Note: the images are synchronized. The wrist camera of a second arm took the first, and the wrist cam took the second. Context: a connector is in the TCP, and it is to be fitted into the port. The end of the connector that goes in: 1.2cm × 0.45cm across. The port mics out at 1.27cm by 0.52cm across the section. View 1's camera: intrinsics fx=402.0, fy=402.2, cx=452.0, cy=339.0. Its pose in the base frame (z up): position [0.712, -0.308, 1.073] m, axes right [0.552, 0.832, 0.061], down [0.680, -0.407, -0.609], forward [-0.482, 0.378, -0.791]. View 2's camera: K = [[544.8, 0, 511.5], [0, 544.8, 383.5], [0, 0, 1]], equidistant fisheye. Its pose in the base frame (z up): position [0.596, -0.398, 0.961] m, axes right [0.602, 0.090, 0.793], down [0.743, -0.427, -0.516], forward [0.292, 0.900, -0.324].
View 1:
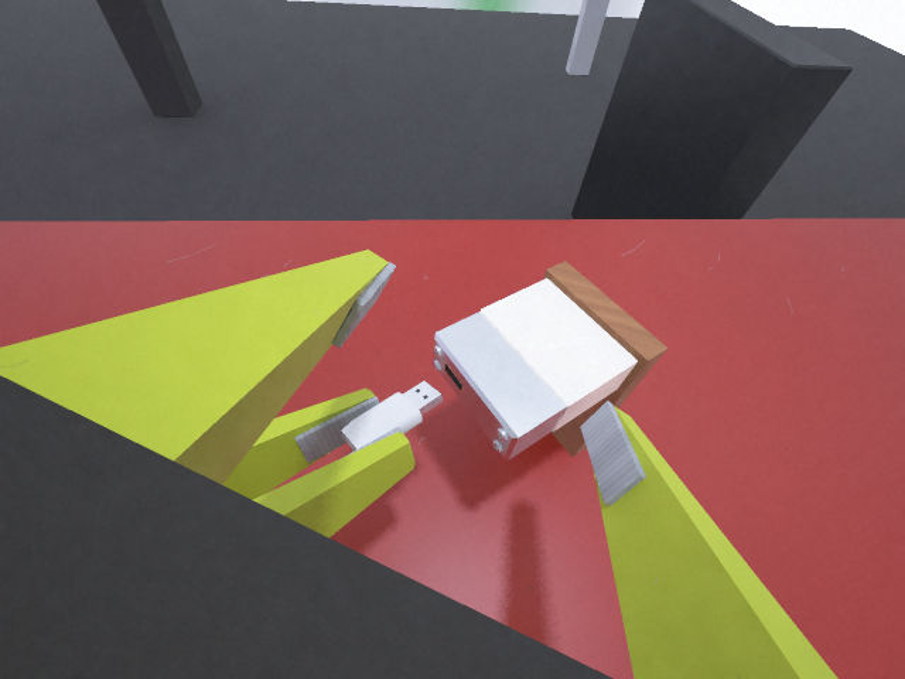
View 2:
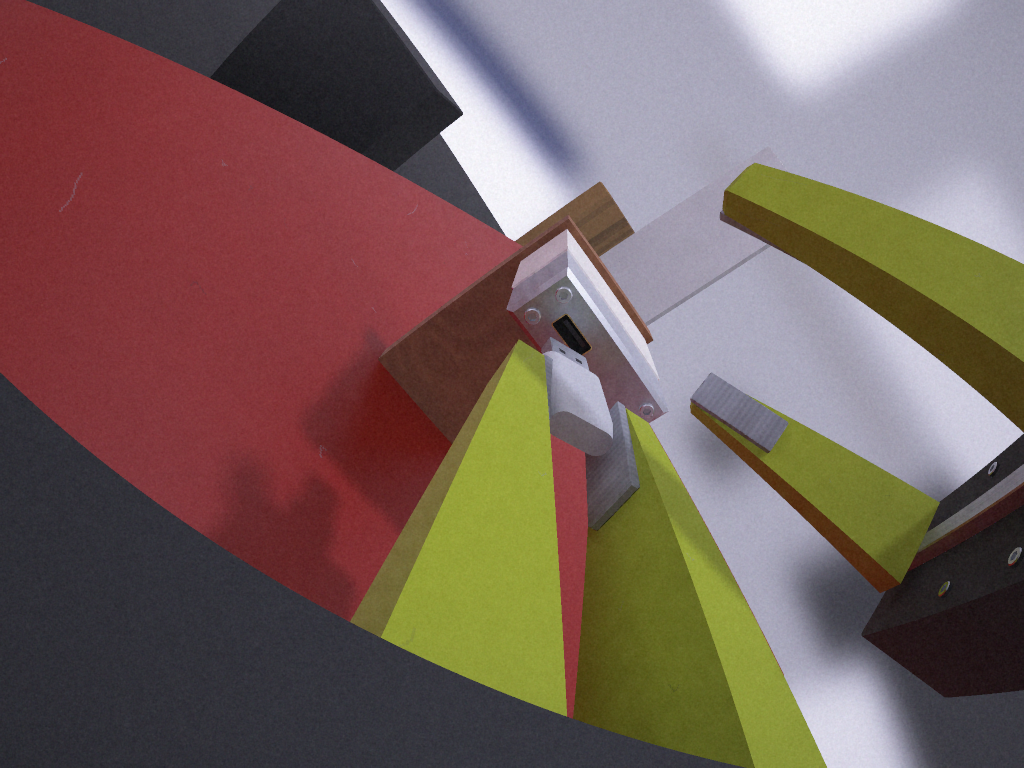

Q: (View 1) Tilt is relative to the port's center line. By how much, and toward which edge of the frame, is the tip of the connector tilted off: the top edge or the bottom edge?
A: 4.6° toward the top edge
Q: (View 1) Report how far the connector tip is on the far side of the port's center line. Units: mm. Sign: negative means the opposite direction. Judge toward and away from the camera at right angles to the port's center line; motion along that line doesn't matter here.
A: 3
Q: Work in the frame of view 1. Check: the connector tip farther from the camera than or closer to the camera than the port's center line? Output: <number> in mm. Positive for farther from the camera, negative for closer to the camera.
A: 3
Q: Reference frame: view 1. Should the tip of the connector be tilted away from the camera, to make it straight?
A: No
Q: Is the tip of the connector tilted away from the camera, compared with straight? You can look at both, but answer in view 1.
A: Yes
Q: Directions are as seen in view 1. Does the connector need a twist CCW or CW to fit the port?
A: It needs a 20.2° twist CW.
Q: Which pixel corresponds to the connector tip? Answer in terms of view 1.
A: (433, 390)
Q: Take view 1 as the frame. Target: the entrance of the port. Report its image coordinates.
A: (453, 377)
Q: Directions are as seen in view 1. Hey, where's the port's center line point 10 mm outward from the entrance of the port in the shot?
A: (433, 388)
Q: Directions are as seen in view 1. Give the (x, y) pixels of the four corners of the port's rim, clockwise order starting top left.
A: (445, 363), (462, 385), (461, 391), (444, 369)
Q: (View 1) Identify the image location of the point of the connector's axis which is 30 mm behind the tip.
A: (371, 431)
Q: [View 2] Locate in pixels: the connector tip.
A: (563, 353)
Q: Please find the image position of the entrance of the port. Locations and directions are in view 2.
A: (572, 336)
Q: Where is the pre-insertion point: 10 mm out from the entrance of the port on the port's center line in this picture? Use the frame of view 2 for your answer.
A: (572, 349)
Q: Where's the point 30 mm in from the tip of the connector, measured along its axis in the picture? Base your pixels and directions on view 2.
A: (575, 411)
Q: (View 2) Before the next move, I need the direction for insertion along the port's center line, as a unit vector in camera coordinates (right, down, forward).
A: [0.09, -0.43, 0.90]
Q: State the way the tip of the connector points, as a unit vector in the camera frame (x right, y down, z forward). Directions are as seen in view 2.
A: [-0.01, -0.48, 0.87]
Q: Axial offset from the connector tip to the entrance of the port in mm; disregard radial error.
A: 10 mm
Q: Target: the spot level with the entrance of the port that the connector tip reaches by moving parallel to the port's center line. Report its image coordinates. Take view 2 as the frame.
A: (563, 340)
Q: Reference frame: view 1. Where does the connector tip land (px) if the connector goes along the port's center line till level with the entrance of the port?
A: (452, 380)
